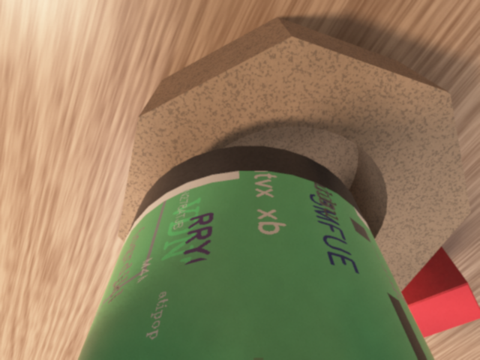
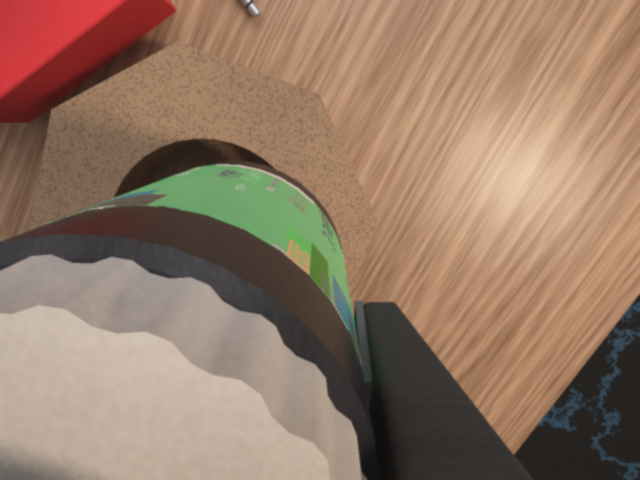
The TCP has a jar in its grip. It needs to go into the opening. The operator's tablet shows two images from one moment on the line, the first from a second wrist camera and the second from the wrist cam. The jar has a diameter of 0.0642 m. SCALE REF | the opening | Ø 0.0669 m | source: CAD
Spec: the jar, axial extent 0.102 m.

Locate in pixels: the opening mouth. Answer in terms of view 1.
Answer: (285, 218)
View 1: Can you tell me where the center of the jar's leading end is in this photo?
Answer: (247, 241)
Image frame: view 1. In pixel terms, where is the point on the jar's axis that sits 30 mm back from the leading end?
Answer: (251, 337)
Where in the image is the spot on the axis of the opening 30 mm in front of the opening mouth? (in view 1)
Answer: (299, 292)
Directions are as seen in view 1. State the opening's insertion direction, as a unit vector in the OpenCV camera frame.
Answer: [-0.01, -0.54, 0.84]
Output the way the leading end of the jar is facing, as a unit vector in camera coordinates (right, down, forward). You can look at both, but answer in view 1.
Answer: [-0.01, -0.54, 0.84]
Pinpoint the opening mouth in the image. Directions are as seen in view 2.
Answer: (207, 239)
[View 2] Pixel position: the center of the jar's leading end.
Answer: (239, 264)
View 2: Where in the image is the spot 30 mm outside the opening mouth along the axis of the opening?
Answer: (181, 267)
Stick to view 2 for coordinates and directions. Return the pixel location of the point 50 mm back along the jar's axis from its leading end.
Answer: (196, 341)
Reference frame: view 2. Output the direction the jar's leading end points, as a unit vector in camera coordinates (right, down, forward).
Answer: [0.00, -0.26, 0.97]
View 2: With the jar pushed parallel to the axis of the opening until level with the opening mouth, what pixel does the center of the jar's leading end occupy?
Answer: (246, 251)
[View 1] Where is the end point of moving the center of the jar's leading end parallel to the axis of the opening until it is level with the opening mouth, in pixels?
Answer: (246, 209)
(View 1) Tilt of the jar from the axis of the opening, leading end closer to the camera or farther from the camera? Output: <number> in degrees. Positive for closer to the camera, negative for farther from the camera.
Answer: 0
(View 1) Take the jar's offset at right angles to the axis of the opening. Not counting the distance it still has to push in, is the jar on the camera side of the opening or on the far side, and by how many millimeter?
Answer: On the camera side, 5.7 mm.
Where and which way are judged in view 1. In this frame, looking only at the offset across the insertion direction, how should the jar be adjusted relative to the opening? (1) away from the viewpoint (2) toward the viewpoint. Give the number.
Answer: 1
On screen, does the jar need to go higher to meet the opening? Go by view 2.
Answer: Yes
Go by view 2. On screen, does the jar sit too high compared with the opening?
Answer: No
